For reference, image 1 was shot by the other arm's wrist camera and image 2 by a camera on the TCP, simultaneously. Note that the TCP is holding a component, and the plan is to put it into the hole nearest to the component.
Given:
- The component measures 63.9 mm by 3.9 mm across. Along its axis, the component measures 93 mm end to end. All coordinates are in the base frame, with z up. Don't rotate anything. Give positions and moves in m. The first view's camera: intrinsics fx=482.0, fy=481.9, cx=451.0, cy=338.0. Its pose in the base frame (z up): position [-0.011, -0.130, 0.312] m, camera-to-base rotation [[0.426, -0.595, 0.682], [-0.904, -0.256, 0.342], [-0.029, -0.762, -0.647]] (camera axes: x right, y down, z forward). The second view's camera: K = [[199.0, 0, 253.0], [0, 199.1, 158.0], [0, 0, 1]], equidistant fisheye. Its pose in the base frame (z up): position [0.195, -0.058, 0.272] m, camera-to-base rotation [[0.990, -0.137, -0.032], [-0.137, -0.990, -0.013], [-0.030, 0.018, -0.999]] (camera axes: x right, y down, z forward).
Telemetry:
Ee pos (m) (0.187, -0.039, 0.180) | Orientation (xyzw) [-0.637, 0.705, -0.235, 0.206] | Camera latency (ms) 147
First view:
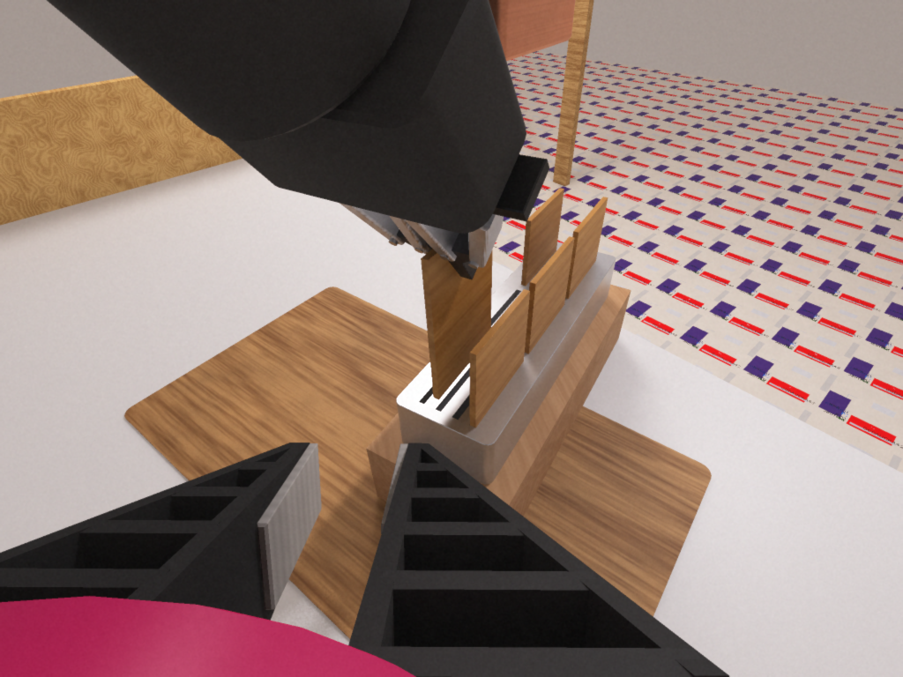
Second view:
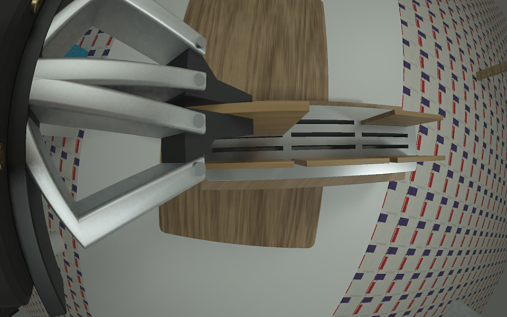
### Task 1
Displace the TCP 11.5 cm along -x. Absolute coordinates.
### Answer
(0.072, -0.039, 0.180)
